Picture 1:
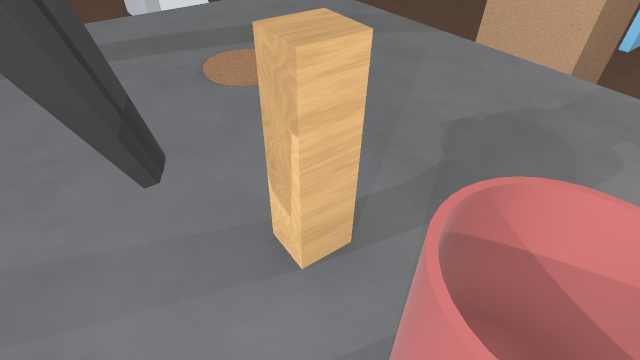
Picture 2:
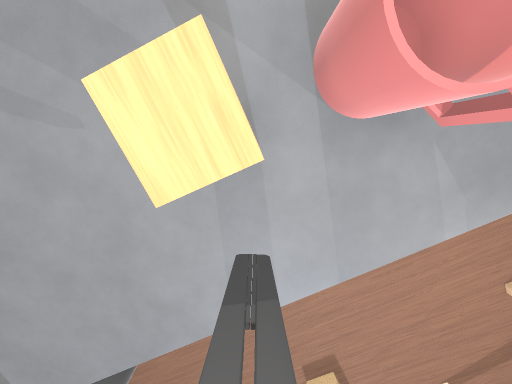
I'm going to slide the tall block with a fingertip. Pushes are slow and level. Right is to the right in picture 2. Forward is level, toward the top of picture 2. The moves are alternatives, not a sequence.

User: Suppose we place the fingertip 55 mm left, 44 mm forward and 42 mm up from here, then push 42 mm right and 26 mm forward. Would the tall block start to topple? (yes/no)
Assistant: yes

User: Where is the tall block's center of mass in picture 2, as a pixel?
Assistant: [220, 132]

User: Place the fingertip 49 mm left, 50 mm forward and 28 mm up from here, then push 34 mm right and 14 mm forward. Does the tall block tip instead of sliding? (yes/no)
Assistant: yes

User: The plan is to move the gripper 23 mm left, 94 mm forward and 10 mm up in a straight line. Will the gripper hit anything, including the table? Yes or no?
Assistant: Yes

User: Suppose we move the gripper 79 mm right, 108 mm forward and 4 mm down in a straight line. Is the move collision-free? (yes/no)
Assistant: no

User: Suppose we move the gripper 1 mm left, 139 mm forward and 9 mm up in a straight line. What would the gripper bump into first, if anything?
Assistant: The tall block
